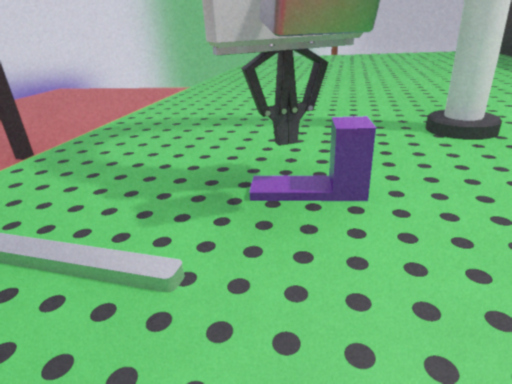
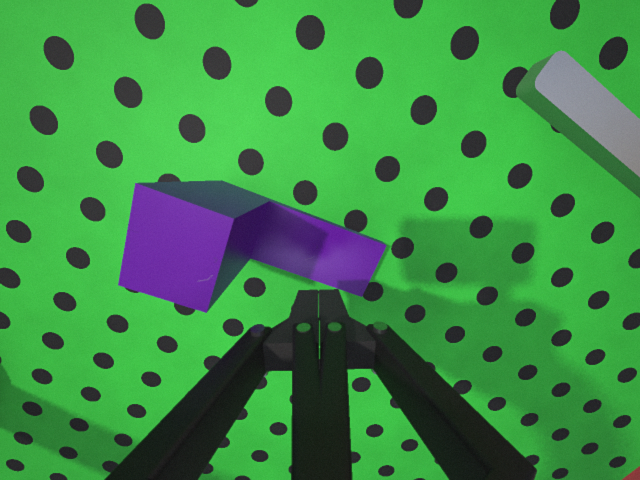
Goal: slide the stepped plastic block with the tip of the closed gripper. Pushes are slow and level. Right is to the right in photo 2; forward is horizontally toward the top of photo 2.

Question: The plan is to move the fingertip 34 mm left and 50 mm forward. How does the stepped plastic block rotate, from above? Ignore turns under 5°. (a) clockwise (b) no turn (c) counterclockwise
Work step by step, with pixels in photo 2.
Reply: The push goes from (318, 299) to (236, 192).
In photo 2, it goes mostly up.
The center of mass is at (246, 236). Projected to the push's height, it's at (232, 247).
The push's line passes right of the center of mass.
Pushing up, right of the center of mass, turns it counterclockwise.
Answer: c

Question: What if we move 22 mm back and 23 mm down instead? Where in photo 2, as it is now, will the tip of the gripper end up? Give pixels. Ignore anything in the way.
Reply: (318, 313)

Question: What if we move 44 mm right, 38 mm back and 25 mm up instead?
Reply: (425, 412)
